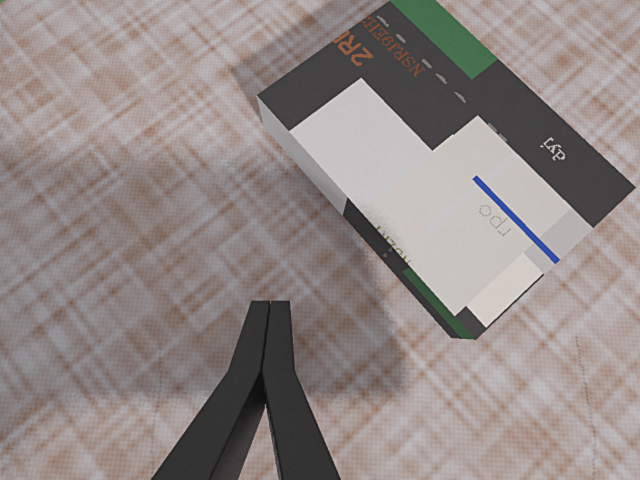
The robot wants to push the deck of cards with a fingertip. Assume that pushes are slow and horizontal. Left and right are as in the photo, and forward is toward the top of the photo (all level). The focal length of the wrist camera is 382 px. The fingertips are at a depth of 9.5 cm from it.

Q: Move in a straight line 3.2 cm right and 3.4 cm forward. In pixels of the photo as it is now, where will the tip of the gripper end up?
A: (394, 190)

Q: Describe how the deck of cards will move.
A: It slides along with almost no turn.

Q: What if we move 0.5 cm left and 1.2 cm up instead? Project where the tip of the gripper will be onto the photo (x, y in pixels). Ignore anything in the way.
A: (245, 319)

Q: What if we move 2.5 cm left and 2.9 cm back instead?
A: (159, 450)
